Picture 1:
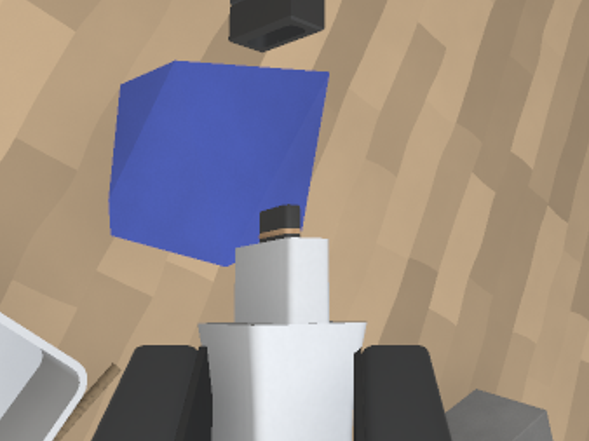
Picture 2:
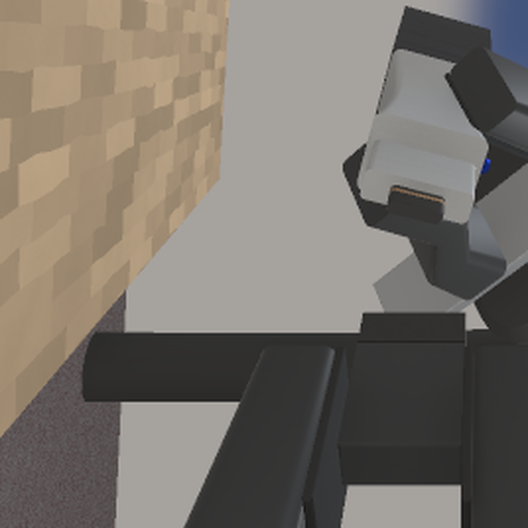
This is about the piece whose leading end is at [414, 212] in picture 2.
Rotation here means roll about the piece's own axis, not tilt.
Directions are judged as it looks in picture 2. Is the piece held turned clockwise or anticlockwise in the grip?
anticlockwise
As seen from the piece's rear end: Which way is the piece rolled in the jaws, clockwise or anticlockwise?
clockwise
